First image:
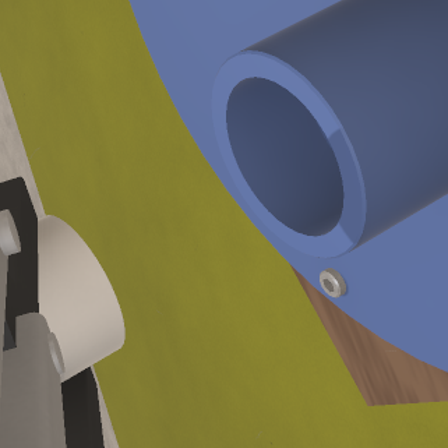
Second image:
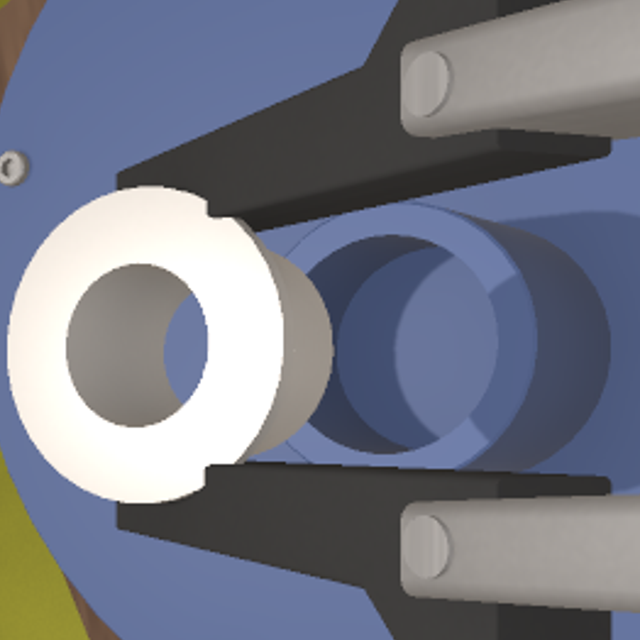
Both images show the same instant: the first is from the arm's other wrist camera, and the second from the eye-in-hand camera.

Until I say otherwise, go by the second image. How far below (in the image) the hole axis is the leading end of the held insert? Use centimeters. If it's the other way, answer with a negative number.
+0.2

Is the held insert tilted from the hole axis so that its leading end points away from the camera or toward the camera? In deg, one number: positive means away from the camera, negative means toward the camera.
0

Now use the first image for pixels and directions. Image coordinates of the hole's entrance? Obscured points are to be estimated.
(281, 158)

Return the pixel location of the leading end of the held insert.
(80, 283)

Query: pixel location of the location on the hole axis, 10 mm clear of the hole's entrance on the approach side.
(233, 184)

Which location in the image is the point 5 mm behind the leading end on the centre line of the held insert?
(53, 298)

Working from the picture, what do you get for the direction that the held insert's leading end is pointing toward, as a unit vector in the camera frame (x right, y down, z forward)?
[0.84, -0.45, 0.30]

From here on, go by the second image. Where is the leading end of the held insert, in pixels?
(229, 351)

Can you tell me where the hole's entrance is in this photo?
(382, 344)

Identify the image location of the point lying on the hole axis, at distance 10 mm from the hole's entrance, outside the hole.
(348, 341)

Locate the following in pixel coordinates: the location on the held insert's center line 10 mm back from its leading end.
(182, 348)

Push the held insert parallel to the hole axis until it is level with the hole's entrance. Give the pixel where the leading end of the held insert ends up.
(382, 361)

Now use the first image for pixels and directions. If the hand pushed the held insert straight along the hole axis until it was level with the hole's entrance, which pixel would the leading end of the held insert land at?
(285, 170)

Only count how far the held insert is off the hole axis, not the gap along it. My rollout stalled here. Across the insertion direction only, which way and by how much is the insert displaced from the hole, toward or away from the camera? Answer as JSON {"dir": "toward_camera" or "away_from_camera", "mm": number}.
{"dir": "away_from_camera", "mm": 1}

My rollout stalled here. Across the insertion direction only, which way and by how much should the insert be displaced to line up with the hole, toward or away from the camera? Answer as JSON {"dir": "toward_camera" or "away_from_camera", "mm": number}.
{"dir": "toward_camera", "mm": 1}
